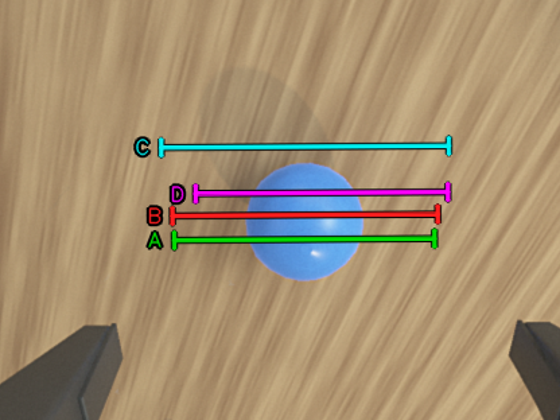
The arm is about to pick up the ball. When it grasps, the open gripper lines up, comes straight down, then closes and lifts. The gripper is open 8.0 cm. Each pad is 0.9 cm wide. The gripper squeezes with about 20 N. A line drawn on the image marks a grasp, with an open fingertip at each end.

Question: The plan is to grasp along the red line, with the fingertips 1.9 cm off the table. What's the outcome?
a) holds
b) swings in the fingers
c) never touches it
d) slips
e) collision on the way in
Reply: a
